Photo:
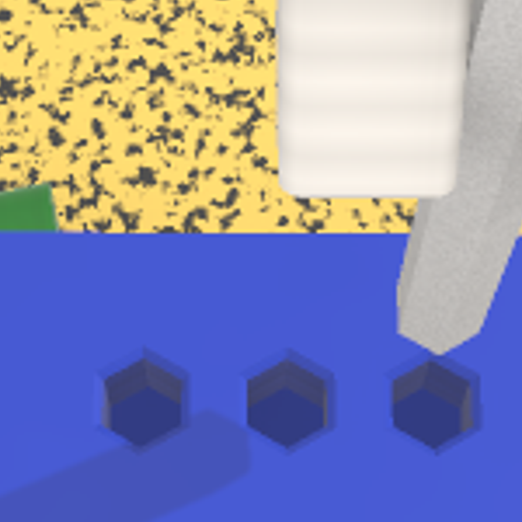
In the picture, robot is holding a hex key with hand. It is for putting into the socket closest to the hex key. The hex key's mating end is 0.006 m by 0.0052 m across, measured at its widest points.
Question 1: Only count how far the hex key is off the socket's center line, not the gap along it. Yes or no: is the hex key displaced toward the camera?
No

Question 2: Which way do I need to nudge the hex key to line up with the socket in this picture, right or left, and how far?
Right, 1 mm

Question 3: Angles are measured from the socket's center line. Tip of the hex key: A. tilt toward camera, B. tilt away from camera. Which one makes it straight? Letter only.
A

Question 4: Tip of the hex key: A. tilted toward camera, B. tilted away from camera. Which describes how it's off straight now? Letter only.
B
